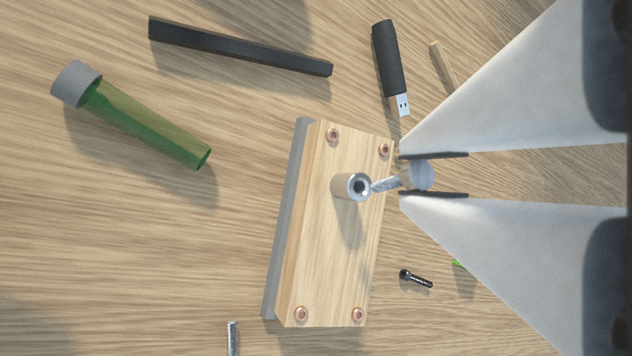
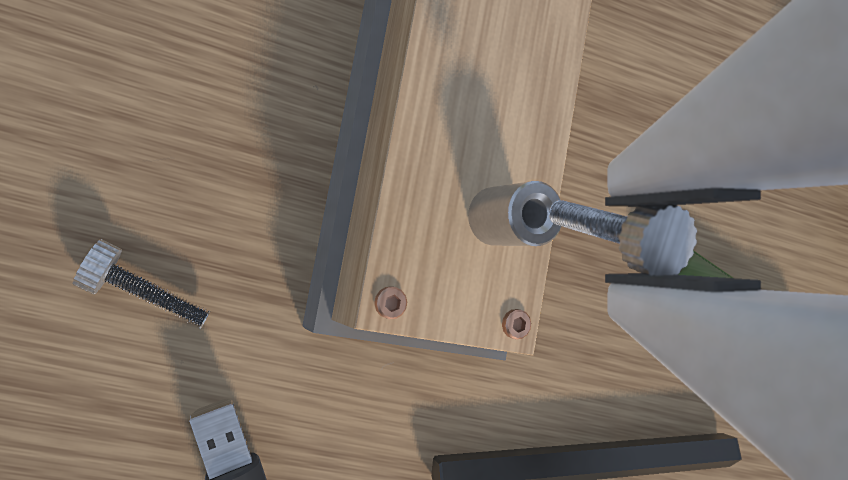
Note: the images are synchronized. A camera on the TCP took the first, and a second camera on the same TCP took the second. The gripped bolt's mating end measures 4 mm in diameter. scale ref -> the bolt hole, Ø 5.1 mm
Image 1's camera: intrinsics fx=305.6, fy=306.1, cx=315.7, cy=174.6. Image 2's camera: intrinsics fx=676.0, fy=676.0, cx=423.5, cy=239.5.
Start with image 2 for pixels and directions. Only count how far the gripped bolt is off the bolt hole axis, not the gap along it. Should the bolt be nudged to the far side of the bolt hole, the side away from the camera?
Yes

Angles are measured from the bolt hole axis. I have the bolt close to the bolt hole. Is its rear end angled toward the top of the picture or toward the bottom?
Bottom
